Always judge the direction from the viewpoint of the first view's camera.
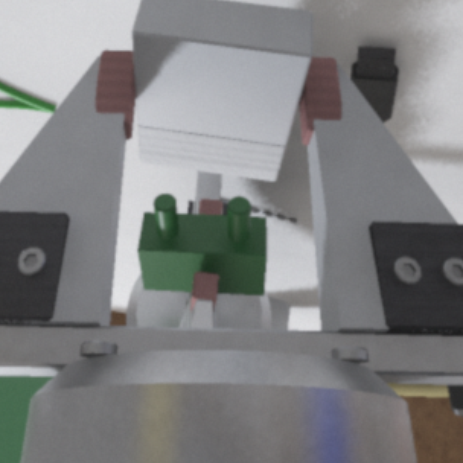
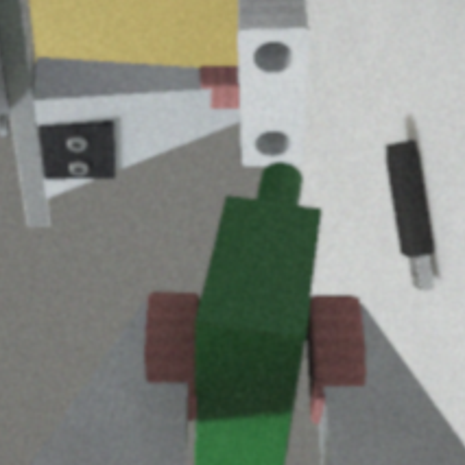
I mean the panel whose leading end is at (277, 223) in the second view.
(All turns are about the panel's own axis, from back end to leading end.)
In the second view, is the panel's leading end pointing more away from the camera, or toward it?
Away
